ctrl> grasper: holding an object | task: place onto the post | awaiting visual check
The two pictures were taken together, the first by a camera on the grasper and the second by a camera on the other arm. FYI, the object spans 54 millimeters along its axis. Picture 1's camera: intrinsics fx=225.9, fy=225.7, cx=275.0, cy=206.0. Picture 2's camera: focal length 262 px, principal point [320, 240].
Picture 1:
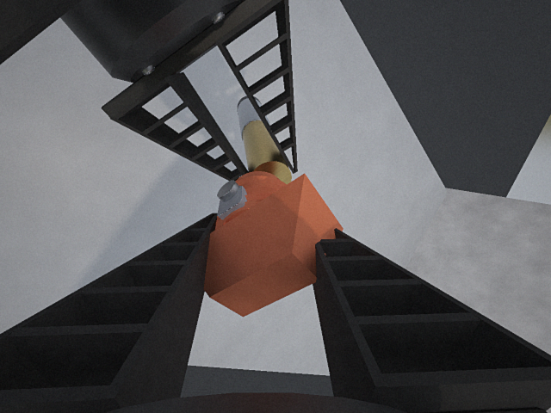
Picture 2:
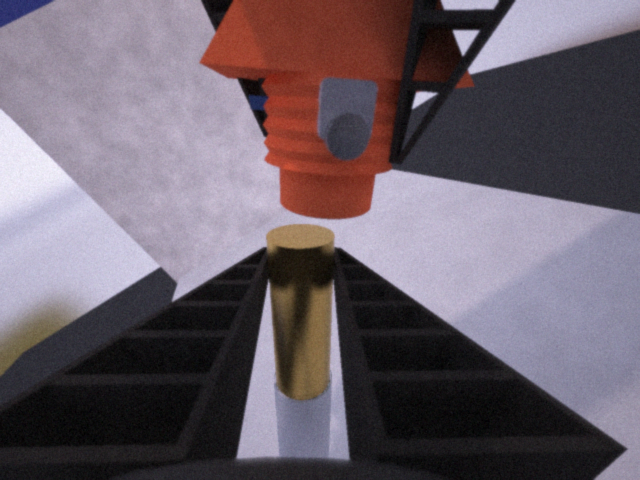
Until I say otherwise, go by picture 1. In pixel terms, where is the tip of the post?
[271, 180]
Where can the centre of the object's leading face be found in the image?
[258, 195]
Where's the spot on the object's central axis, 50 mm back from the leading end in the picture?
[263, 277]
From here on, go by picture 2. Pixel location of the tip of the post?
[300, 234]
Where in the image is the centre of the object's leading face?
[325, 202]
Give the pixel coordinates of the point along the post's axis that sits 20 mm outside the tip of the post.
[299, 174]
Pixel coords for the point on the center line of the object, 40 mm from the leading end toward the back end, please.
[336, 47]
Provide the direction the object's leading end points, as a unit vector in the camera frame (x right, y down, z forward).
[-0.06, 0.89, 0.45]
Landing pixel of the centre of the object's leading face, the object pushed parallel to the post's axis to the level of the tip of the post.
[324, 238]
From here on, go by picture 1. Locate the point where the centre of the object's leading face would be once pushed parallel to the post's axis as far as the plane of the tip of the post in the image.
[255, 183]
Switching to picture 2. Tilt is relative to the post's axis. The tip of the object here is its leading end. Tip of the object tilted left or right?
Left
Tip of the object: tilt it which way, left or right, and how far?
2.6° to the right
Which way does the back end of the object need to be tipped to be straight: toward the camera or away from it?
The back end needs to be tipped away from the camera.
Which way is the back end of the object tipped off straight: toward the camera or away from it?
The back end is tipped toward the camera.
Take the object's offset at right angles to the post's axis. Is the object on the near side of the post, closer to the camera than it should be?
Yes
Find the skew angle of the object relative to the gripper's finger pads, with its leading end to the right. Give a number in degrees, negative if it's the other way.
3.5
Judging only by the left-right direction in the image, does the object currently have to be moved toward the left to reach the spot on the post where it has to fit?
Yes
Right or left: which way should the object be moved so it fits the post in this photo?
left
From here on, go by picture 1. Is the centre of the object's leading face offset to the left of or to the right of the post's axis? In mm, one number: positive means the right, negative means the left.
-8.7
